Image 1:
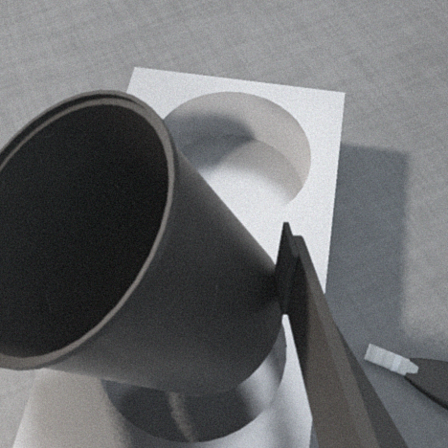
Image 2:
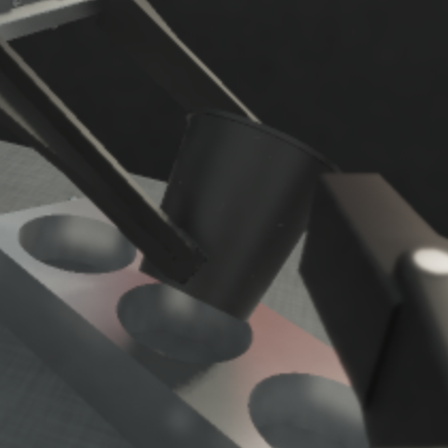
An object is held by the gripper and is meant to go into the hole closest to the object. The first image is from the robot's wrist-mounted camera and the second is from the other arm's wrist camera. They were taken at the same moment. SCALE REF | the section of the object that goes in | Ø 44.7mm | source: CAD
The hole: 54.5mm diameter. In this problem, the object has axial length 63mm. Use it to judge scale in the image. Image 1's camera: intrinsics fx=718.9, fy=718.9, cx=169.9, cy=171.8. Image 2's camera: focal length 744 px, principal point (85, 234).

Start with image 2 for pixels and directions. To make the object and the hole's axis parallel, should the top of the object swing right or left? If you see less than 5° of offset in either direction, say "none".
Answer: Left
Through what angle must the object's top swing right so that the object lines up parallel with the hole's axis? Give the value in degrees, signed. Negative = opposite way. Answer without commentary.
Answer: -10.8
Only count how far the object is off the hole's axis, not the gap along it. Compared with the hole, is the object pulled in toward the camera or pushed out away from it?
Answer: Pulled in
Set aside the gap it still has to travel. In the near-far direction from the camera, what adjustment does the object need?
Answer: Move it farther from the camera.
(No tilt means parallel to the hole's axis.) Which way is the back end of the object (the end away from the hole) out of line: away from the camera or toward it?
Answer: Away from the camera
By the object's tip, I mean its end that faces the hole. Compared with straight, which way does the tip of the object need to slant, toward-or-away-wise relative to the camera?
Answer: Away from the camera
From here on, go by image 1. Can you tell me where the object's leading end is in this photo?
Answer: (209, 311)
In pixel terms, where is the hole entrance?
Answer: (190, 343)
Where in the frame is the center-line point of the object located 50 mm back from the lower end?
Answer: (90, 241)
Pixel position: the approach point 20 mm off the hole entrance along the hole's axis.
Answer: (188, 315)
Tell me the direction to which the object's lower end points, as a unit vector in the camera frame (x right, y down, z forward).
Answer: [0.57, 0.45, 0.69]
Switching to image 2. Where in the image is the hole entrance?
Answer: (184, 319)
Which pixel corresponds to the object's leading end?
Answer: (191, 296)
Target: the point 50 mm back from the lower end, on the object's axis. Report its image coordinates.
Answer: (249, 176)
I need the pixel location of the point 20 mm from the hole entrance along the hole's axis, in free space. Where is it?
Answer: (195, 276)
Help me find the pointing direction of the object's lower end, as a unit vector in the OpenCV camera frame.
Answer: [-0.43, 0.90, -0.01]
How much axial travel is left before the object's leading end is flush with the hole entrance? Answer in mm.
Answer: 15 mm
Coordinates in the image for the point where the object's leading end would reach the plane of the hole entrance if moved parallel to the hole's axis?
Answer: (183, 328)
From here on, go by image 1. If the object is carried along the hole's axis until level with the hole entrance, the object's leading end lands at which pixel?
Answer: (209, 333)
